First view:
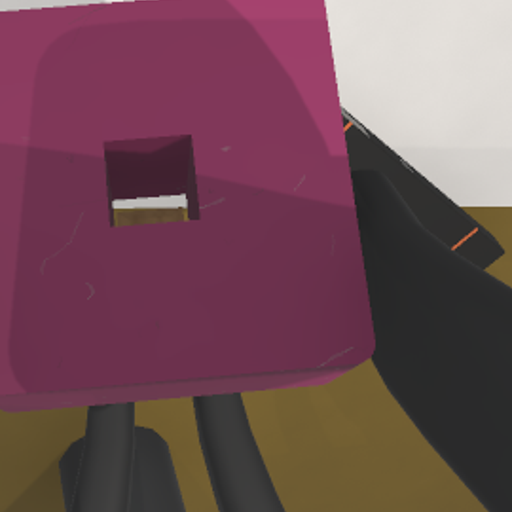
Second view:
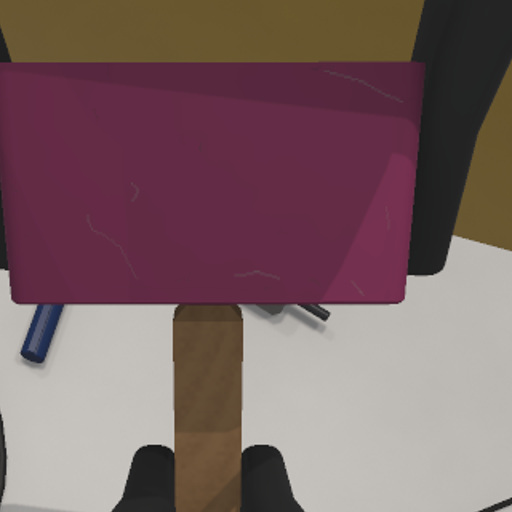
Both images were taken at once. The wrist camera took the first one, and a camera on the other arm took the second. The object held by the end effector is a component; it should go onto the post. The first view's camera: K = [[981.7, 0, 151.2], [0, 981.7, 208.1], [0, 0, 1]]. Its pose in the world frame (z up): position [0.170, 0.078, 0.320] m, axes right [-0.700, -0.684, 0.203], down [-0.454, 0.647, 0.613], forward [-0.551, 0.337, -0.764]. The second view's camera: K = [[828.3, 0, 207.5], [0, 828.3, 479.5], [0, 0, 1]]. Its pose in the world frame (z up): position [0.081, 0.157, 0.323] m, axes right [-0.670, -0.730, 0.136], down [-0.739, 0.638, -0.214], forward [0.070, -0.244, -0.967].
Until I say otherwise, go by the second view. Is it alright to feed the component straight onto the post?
Yes. It's lined up and straight, so push it straight on.
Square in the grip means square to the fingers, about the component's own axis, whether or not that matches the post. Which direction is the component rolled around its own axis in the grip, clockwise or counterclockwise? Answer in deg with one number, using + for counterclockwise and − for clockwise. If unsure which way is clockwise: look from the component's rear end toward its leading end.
5
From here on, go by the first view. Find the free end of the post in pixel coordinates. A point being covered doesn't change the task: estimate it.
(152, 238)
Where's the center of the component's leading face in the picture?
(152, 232)
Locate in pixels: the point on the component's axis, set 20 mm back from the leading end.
(151, 182)
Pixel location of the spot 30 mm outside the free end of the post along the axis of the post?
(151, 158)
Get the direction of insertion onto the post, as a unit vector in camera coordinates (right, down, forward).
[0.00, 0.27, 0.96]
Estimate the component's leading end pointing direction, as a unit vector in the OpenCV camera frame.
[0.01, 0.27, 0.96]
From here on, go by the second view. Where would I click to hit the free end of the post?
(207, 301)
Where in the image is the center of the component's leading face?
(208, 274)
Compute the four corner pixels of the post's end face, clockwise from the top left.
(187, 297), (228, 297), (229, 305), (186, 305)
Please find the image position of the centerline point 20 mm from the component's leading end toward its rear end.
(207, 83)
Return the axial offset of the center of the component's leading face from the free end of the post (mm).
3.2 mm
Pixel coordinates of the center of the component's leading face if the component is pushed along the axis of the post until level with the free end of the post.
(208, 301)
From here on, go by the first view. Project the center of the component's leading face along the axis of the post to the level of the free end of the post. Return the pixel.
(152, 239)
